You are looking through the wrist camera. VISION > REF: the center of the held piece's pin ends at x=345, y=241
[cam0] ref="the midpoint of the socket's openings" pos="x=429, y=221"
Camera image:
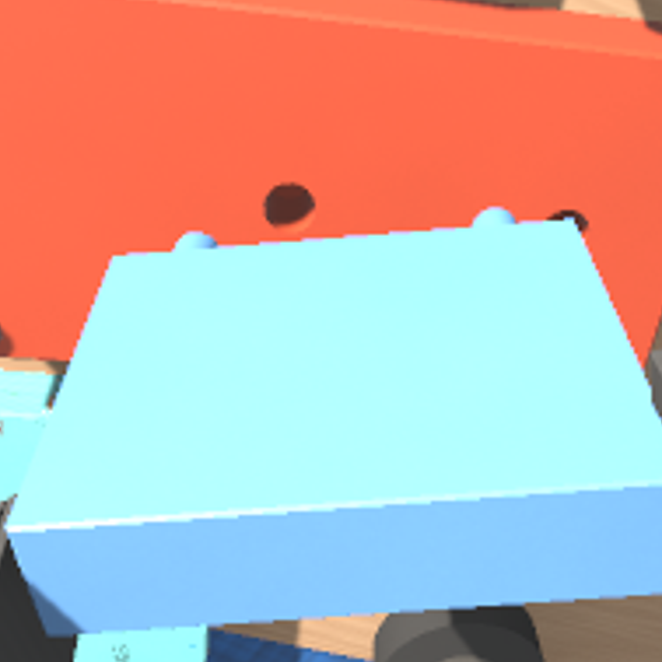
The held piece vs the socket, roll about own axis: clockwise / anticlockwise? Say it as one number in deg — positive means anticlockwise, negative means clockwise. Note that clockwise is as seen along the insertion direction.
11

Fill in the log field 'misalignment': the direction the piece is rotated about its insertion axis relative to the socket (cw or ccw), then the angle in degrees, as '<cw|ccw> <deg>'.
ccw 11
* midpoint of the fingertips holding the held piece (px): x=346, y=488

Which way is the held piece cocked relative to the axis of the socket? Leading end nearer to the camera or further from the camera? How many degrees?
further, 1°

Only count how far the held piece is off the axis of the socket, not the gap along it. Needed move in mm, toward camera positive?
-4 mm

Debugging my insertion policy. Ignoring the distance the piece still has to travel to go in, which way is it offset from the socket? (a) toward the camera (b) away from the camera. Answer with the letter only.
a
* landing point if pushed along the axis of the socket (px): x=342, y=215
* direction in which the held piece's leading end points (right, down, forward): [-0.02, -0.61, 0.79]

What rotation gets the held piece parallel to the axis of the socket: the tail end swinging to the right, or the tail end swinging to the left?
right

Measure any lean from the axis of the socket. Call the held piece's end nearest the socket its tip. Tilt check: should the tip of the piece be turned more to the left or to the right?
left

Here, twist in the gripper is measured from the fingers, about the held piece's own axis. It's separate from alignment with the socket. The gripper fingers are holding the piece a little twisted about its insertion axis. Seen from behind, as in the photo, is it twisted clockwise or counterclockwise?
Clockwise

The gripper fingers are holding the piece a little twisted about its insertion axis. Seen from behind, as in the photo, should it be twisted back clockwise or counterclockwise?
Counterclockwise
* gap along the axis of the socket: 10 mm
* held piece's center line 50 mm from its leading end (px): x=348, y=416
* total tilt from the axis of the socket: 2°
